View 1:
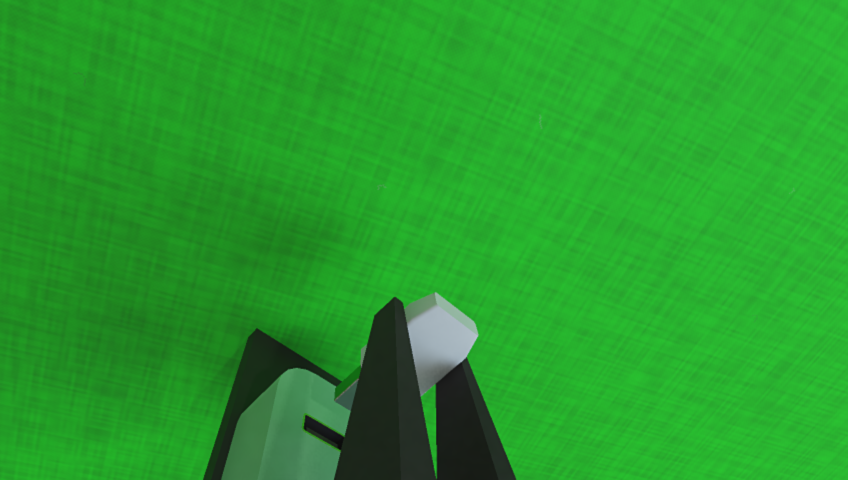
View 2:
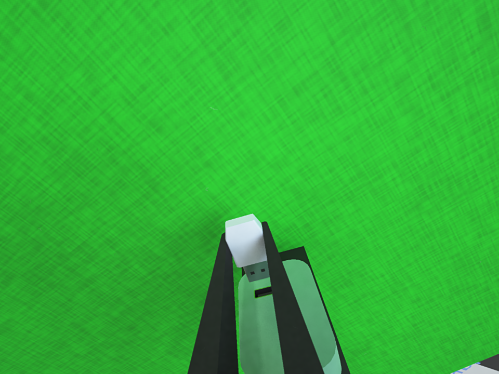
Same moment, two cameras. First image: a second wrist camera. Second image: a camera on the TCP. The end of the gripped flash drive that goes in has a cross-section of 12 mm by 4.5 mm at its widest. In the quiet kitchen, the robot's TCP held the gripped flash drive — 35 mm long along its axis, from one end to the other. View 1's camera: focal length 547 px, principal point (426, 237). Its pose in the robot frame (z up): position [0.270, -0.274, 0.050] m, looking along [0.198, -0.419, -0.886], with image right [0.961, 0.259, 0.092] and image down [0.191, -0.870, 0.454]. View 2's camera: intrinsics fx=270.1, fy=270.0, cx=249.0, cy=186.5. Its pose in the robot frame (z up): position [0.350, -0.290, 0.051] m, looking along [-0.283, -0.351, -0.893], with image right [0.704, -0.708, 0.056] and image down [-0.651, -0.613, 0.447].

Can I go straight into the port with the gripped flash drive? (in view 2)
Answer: Yes. It's lined up and straight, so guide it straight in.
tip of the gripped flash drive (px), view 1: (353, 406)
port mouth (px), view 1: (324, 433)
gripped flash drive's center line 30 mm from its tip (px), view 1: (440, 328)
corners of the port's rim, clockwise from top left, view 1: (305, 414), (344, 436), (343, 452), (303, 429)
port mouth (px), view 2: (266, 291)
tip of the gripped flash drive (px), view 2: (260, 276)
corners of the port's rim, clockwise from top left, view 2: (254, 290), (277, 284), (278, 292), (255, 298)
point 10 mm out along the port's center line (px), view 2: (261, 277)
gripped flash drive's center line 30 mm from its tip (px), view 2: (242, 229)
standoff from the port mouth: 11.0 mm
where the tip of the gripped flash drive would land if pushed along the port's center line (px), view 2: (266, 291)
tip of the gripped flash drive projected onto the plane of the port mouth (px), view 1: (324, 433)
